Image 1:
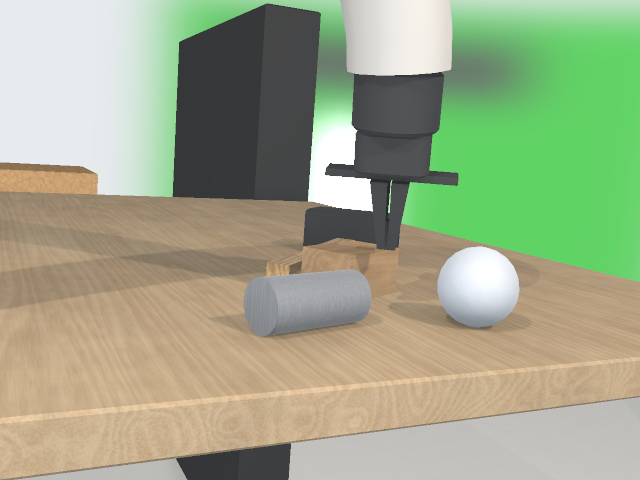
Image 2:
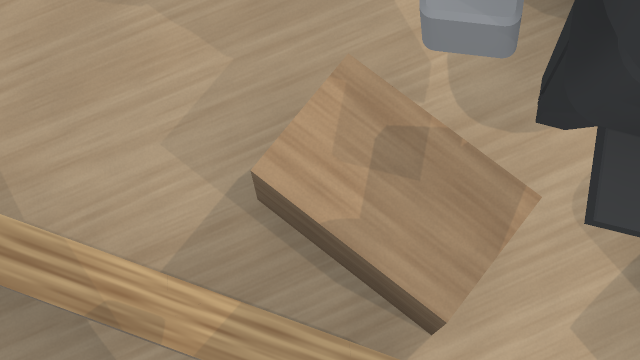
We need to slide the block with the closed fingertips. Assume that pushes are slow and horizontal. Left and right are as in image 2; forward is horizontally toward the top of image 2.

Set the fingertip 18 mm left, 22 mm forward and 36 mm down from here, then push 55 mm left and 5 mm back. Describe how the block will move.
It slides, and turns counterclockwise by about 20° (seen from above).
